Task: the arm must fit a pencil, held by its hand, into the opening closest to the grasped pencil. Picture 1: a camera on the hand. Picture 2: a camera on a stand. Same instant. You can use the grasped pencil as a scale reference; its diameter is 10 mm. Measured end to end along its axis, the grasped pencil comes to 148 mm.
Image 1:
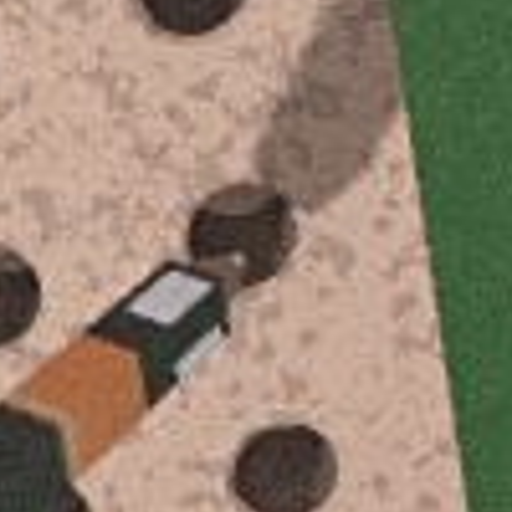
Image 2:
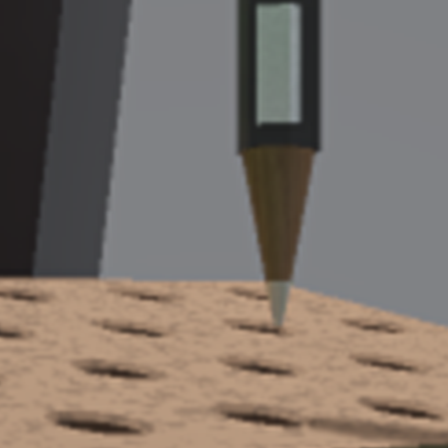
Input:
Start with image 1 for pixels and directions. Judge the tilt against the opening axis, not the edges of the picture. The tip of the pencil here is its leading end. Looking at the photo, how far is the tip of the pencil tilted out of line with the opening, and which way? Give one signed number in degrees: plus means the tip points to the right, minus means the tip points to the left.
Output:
17°
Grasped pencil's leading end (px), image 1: [238, 258]
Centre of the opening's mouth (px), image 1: [242, 238]
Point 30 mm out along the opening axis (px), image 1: [249, 327]
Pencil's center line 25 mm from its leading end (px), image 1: [161, 328]
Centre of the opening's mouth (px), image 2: [263, 415]
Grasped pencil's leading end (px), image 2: [278, 326]
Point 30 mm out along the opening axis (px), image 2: [299, 152]
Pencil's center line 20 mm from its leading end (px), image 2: [278, 151]
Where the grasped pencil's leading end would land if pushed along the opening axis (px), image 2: [266, 414]
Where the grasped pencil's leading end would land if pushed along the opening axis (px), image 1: [236, 230]
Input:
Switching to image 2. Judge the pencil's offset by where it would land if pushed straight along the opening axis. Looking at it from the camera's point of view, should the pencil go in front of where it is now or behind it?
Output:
front
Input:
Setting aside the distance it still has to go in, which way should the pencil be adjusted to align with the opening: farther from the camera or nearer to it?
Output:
Nearer
